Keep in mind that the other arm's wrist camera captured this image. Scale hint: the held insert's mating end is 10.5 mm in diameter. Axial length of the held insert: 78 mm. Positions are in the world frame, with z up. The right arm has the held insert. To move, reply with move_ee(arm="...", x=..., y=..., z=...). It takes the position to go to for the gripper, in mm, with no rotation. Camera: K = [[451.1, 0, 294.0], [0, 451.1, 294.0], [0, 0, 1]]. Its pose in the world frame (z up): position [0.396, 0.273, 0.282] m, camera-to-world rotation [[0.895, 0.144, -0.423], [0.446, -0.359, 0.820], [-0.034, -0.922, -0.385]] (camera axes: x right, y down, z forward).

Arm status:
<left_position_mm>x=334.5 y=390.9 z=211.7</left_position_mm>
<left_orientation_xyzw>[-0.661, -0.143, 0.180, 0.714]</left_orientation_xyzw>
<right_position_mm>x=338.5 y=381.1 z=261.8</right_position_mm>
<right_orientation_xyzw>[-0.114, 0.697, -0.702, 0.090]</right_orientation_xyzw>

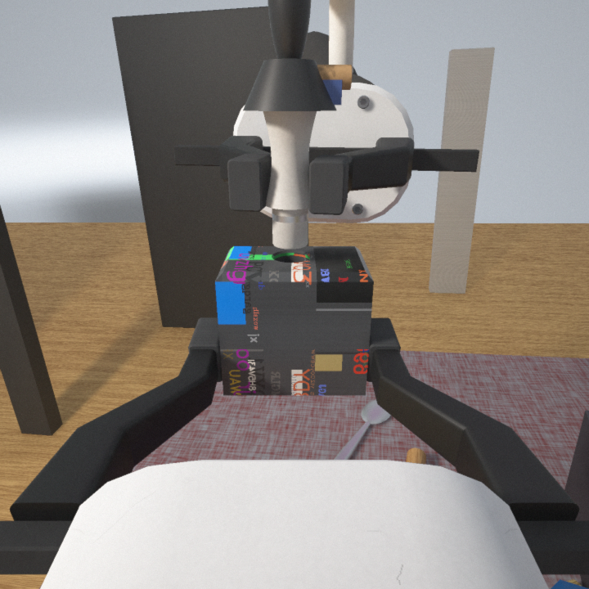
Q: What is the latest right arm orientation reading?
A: [-0.114, 0.697, -0.702, 0.090]
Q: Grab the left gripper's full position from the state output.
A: x=334.5 y=390.9 z=211.7
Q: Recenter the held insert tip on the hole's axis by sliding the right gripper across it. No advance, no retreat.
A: move_ee(arm="right", x=337.7, y=383.6, z=261.8)
